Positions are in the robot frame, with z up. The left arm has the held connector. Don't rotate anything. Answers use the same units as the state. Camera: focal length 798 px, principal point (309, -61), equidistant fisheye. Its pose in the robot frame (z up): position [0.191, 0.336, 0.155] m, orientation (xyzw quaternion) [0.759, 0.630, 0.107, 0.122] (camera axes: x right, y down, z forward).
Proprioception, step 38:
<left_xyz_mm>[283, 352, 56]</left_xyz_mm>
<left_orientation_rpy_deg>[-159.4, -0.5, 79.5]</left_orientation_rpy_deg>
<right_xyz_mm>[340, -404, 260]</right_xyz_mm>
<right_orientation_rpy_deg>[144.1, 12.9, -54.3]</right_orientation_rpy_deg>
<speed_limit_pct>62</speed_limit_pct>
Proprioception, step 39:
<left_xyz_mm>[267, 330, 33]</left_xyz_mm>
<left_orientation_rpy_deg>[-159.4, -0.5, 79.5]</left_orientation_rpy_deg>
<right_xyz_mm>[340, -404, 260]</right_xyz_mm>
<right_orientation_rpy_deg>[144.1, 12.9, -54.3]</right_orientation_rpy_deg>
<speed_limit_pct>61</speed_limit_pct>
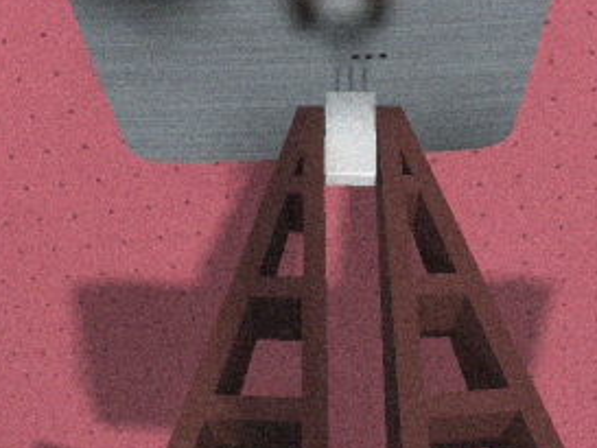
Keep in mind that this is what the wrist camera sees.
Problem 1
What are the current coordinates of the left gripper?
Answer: [267, 330, 33]
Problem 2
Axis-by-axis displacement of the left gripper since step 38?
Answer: [-16, -22, -23]
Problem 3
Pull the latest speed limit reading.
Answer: 61%
